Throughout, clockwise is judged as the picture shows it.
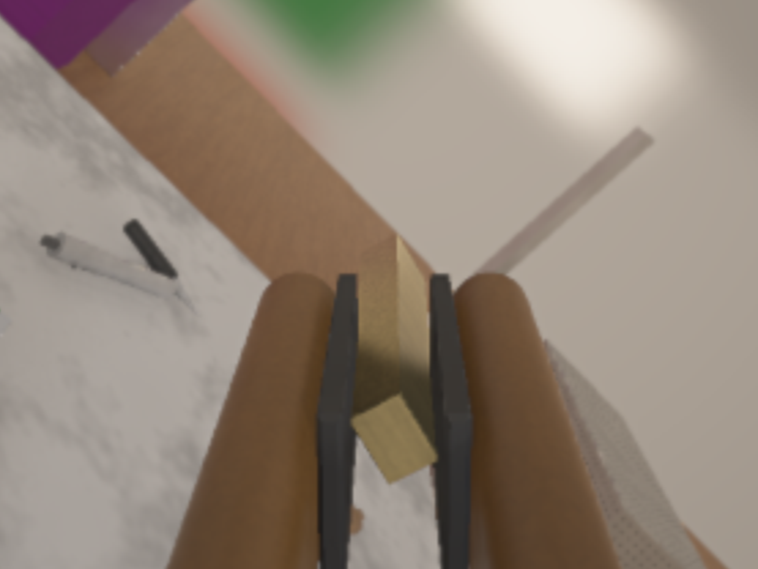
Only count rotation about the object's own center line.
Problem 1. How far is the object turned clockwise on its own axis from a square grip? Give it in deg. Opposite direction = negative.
-29
